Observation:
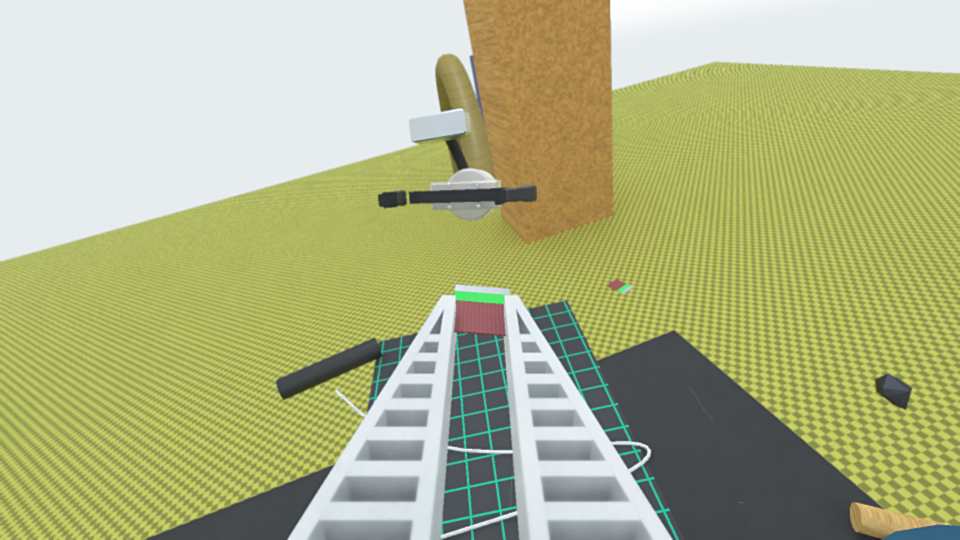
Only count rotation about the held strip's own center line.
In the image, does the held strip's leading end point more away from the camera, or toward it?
Away
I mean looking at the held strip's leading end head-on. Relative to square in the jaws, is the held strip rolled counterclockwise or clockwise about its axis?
Counterclockwise
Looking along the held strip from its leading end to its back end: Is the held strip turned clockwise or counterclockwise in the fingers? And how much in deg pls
Counterclockwise, 6 degrees
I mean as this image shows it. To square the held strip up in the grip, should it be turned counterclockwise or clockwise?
Counterclockwise
